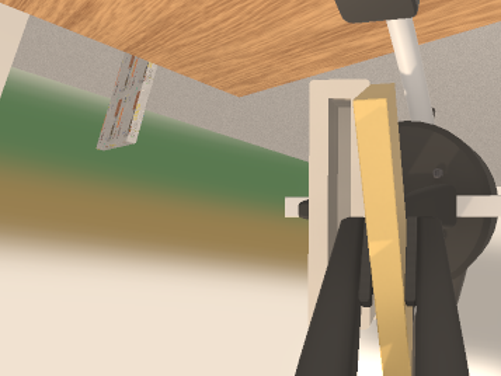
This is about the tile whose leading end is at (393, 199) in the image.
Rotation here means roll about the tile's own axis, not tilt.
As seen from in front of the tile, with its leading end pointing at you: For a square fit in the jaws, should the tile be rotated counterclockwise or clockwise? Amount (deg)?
counterclockwise, 3°

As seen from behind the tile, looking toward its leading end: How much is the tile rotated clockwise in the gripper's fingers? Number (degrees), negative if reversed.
-3

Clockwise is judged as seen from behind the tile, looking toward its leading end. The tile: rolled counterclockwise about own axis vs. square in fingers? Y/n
yes
